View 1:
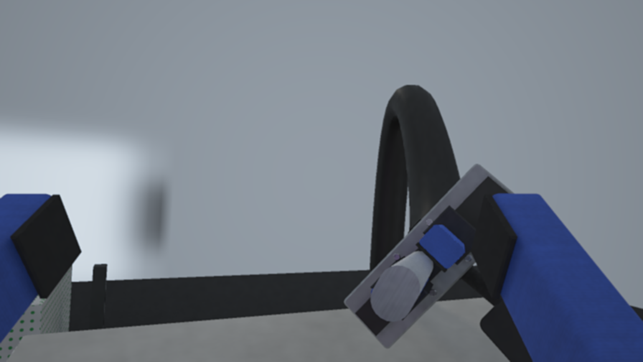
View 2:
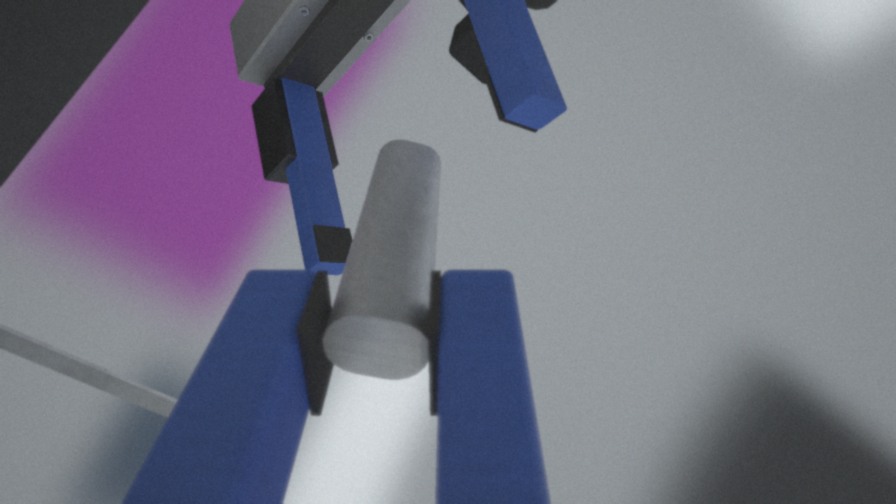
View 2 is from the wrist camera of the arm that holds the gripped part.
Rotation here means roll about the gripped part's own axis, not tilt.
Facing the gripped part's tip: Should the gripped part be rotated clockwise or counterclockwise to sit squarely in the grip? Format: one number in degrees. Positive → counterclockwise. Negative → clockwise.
-14

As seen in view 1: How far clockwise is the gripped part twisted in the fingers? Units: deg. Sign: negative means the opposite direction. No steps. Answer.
-14

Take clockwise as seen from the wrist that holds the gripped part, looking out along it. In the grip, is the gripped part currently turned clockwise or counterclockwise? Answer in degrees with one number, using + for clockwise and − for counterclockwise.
14
